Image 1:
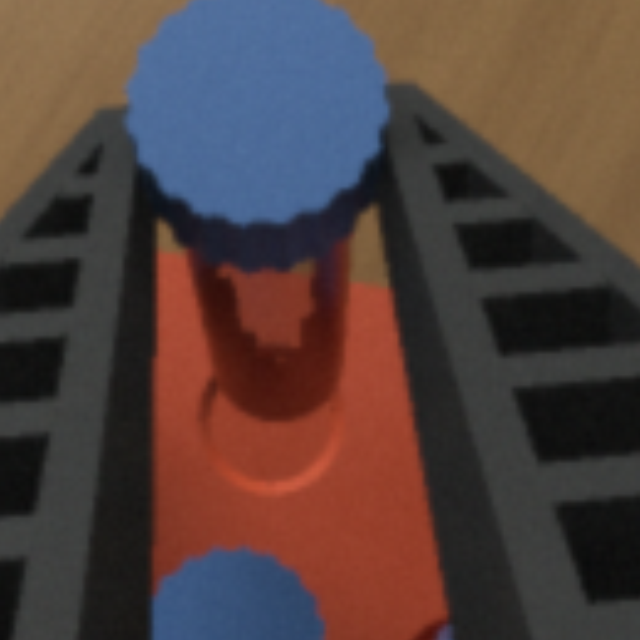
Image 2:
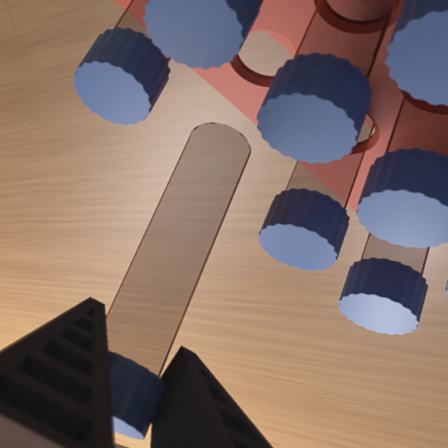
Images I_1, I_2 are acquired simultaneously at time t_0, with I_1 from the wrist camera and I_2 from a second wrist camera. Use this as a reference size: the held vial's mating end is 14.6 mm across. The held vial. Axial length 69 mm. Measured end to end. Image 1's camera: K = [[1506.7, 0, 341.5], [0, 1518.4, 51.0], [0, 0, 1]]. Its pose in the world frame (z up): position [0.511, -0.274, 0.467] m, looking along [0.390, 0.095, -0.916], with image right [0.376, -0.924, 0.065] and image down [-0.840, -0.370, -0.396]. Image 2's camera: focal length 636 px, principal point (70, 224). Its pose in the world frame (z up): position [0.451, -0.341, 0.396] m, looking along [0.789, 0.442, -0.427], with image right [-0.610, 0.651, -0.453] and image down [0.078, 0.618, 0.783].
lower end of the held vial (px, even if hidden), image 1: (278, 357)
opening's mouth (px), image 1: (271, 417)
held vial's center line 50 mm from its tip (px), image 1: (265, 197)
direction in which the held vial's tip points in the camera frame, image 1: [-0.02, 0.44, 0.90]
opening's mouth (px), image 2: (263, 59)
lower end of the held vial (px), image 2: (221, 141)
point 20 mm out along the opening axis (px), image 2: (236, 116)
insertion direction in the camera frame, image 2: [0.45, -0.78, 0.43]
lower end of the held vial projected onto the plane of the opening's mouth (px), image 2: (259, 62)
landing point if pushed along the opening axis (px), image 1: (272, 403)
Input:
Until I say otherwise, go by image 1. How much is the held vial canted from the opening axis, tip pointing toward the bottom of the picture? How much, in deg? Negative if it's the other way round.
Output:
3
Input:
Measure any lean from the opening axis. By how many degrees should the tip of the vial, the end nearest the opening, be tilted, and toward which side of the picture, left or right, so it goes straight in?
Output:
3° to the left
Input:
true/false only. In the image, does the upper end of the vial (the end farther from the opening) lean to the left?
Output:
true
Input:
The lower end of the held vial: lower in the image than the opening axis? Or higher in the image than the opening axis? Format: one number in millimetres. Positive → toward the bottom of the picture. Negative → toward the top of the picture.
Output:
-2
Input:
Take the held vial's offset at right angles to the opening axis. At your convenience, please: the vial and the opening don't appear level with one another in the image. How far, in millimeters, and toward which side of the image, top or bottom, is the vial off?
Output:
Toward the top, 2 mm
